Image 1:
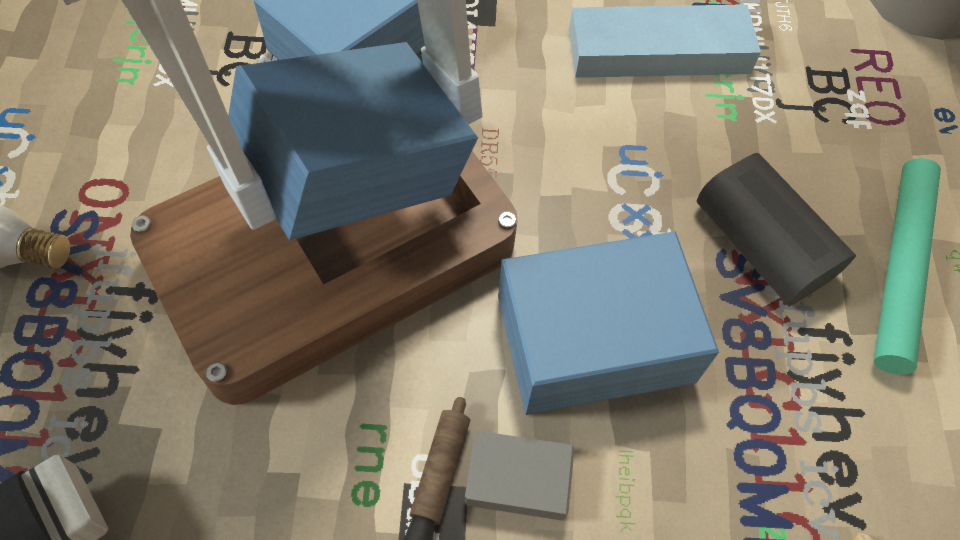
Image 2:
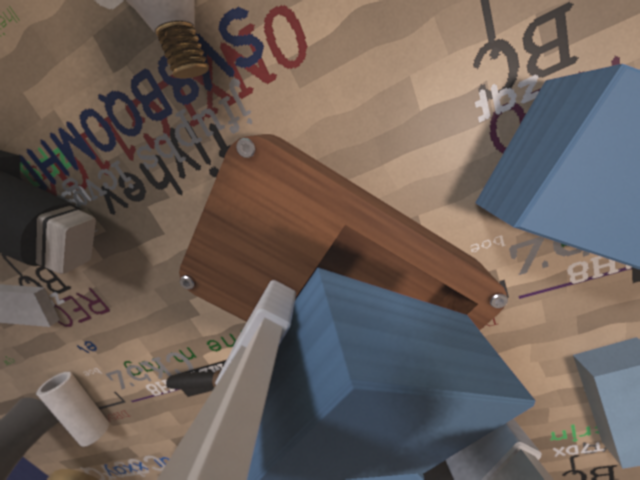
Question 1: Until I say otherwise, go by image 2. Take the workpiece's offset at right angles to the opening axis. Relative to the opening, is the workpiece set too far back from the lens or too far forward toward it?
Too far forward toward the lens, 5.5 mm.
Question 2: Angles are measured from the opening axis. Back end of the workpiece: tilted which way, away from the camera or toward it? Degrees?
Away from the camera, 14°
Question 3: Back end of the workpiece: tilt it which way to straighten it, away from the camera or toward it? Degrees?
Toward the camera, 14°
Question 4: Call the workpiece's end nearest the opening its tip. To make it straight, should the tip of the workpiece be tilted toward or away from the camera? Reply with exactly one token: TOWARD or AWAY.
AWAY
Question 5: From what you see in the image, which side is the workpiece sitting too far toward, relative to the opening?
The left
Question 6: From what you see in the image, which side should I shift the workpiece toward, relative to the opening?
The right
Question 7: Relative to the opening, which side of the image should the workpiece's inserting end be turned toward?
Right
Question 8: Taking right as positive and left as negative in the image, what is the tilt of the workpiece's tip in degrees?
-15°
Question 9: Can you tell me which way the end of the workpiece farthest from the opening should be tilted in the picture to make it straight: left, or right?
Left
